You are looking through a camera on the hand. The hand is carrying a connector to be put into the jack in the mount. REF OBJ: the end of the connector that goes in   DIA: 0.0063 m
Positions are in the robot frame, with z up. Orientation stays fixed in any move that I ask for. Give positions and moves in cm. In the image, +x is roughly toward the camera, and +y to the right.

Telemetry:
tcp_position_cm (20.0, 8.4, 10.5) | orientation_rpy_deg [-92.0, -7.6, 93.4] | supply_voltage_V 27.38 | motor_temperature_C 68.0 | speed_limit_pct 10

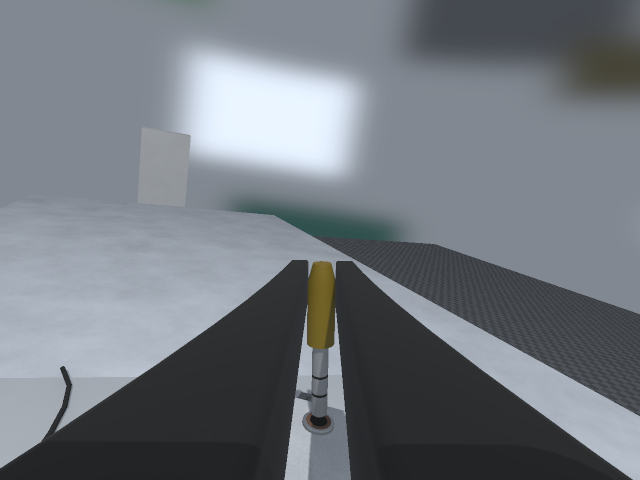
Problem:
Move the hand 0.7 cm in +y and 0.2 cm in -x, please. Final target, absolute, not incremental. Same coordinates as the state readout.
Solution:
(19.8, 9.1, 10.5)
